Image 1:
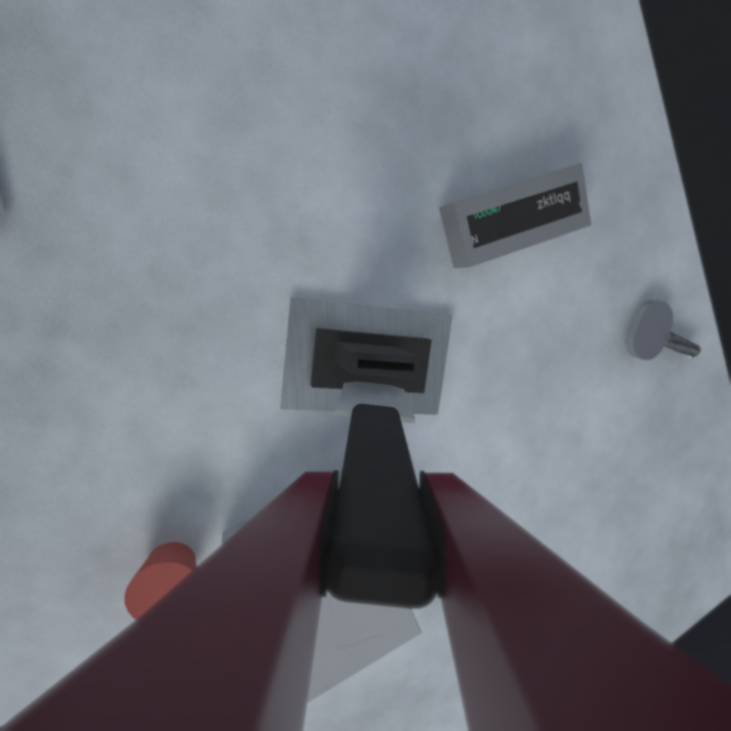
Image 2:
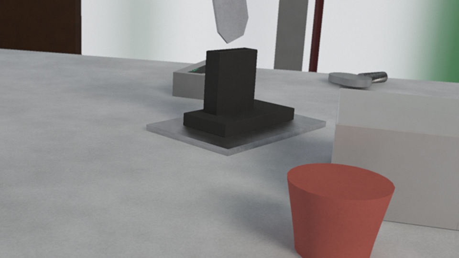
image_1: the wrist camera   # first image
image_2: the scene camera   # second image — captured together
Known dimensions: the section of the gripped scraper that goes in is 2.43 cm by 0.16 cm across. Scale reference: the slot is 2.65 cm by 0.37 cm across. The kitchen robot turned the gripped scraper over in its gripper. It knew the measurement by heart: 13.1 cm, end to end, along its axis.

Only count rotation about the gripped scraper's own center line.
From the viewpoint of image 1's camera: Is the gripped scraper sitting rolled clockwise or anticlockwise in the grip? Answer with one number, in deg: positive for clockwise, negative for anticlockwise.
6

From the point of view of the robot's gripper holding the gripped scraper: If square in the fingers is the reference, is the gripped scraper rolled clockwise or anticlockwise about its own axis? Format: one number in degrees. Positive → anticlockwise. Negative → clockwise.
-6
